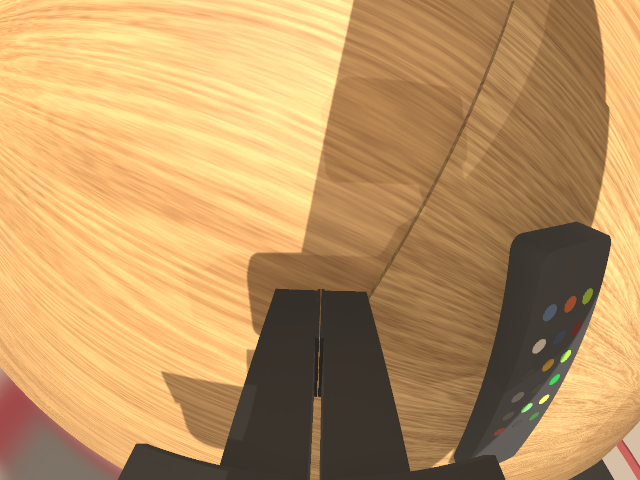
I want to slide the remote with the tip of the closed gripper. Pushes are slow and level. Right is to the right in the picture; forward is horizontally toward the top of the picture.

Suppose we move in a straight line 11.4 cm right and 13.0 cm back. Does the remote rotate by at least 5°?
Yes

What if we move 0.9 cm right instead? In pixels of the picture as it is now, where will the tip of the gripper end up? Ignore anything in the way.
(347, 319)

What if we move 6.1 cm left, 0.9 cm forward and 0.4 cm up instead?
(138, 291)

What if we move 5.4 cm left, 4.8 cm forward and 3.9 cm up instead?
(32, 195)

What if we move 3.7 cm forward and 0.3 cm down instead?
(320, 197)

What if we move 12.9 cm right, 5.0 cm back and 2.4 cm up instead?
(577, 400)
